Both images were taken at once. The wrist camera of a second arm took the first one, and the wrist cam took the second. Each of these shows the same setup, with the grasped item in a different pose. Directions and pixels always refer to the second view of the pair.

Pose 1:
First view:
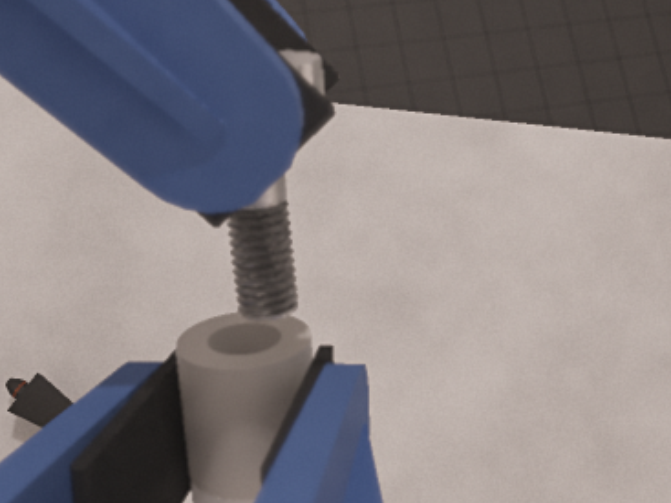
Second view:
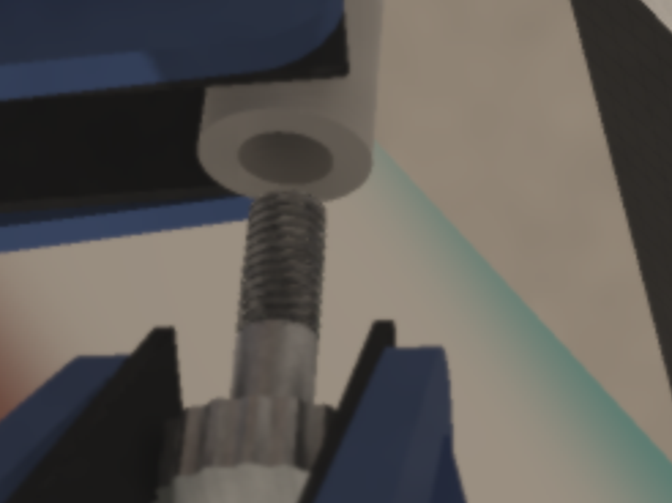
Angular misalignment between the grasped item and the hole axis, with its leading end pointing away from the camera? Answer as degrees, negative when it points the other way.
+3

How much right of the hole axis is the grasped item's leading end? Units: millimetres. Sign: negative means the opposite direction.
+1

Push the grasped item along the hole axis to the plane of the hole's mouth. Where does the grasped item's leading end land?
x=291, y=177

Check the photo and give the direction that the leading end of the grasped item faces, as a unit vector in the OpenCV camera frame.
[-0.04, -0.81, 0.59]

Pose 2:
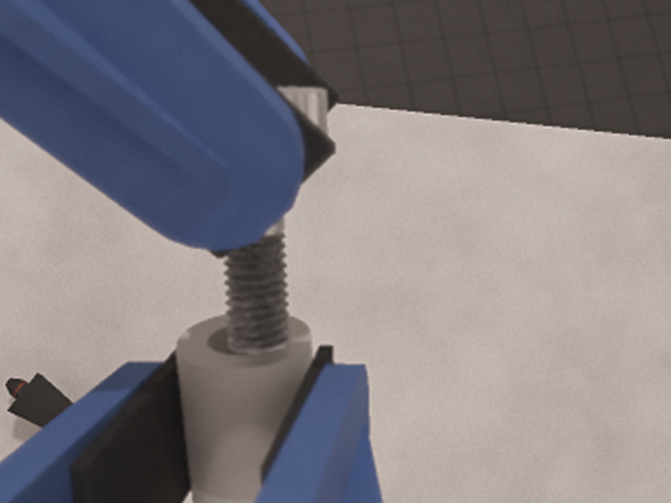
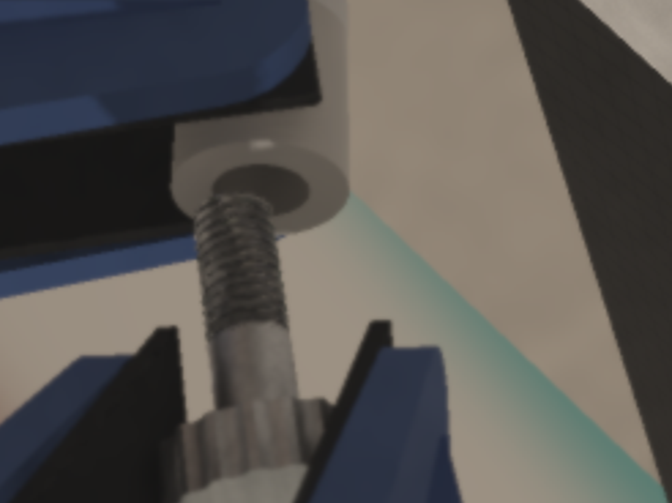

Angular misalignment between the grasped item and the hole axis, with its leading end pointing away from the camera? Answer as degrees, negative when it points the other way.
+2

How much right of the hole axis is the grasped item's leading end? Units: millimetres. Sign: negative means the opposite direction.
-3

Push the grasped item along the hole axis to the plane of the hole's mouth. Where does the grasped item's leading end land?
x=232, y=206

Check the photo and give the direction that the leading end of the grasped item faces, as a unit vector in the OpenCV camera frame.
[-0.23, -0.81, 0.54]

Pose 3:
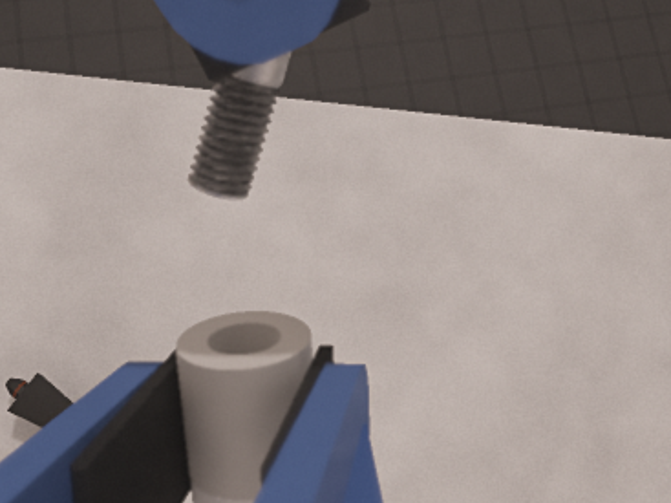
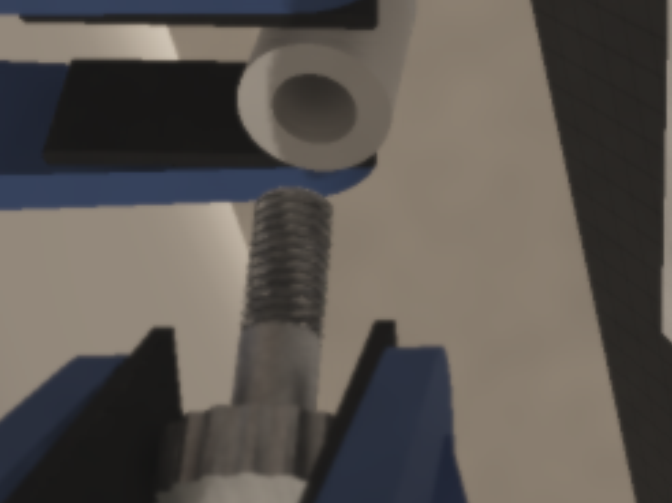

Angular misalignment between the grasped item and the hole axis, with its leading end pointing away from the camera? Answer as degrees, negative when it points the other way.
-17

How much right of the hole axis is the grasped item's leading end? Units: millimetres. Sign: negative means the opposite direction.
+1

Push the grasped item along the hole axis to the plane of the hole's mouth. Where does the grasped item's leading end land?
x=328, y=94

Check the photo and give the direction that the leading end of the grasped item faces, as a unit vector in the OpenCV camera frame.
[-0.01, -0.83, 0.55]

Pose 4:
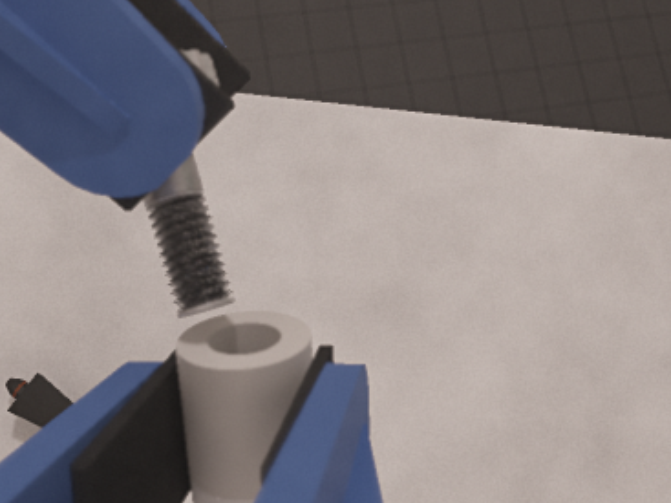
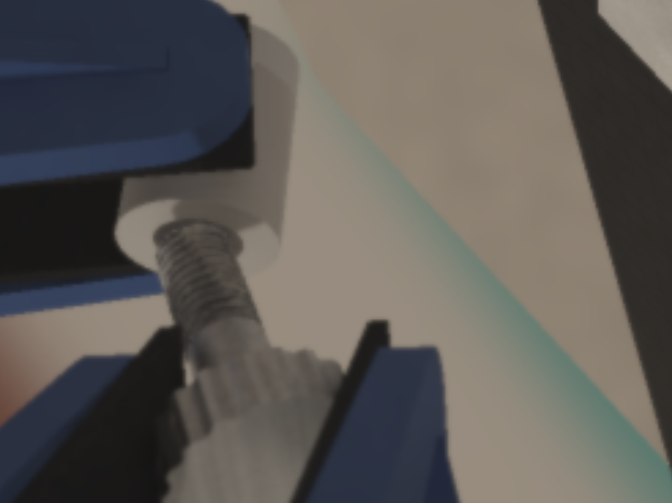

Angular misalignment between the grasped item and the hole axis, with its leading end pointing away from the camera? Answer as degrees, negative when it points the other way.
+23

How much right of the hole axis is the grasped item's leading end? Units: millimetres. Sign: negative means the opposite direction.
-1

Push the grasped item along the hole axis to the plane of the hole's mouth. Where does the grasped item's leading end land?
x=196, y=219

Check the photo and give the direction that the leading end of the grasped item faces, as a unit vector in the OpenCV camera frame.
[-0.40, -0.58, 0.71]

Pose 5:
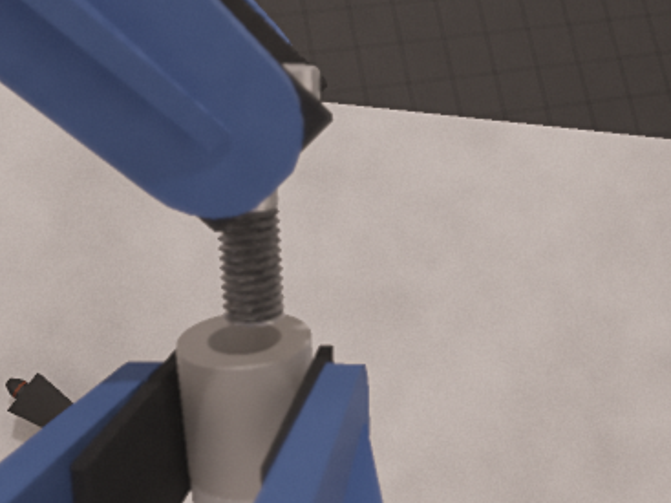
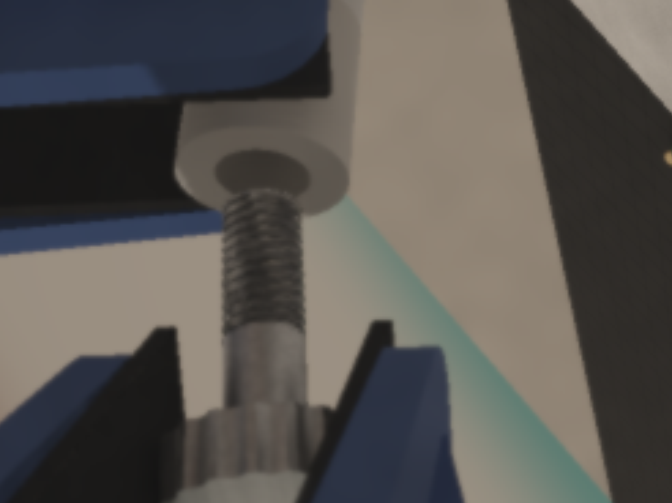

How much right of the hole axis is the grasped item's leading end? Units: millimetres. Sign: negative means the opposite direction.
0

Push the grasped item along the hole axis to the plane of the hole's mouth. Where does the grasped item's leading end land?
x=264, y=184

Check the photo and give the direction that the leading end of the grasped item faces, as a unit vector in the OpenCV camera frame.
[-0.13, -0.83, 0.55]

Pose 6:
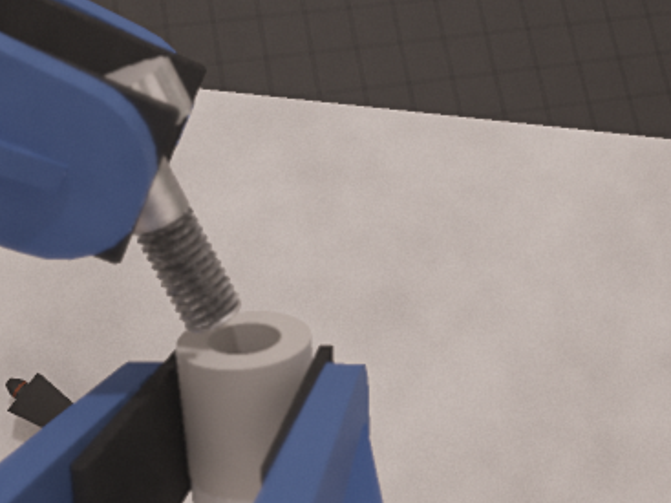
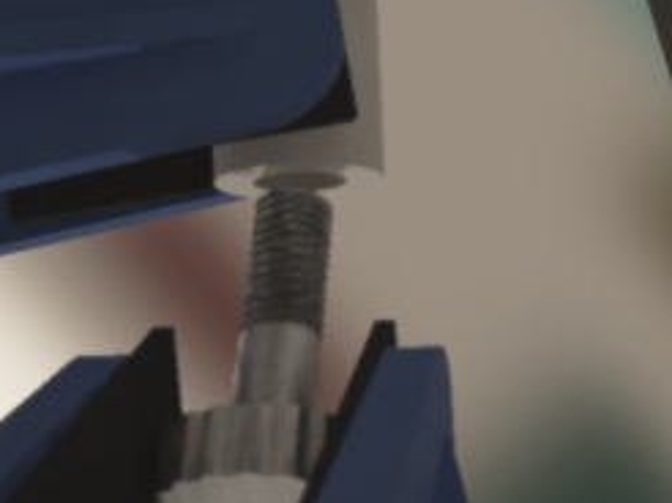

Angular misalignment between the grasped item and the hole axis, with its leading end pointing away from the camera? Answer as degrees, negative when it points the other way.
+20

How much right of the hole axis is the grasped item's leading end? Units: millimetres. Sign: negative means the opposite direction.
-1

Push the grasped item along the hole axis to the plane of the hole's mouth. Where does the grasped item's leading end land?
x=293, y=174

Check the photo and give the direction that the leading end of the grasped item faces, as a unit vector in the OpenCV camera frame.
[-0.01, -0.83, 0.55]
